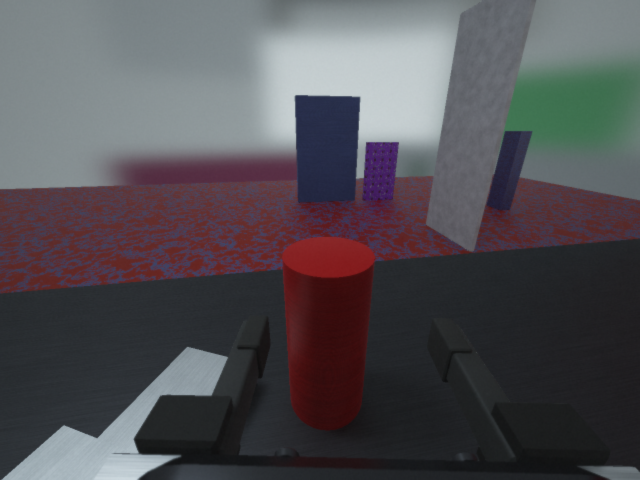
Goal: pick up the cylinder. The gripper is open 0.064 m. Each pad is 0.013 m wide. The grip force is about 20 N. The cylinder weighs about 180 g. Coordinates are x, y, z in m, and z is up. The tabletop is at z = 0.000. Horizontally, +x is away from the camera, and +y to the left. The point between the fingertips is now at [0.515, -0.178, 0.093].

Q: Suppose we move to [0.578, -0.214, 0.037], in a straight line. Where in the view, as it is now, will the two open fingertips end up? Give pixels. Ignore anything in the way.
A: [342, 330] and [433, 331]

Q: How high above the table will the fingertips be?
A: 0.037 m

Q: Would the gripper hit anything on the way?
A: Yes.
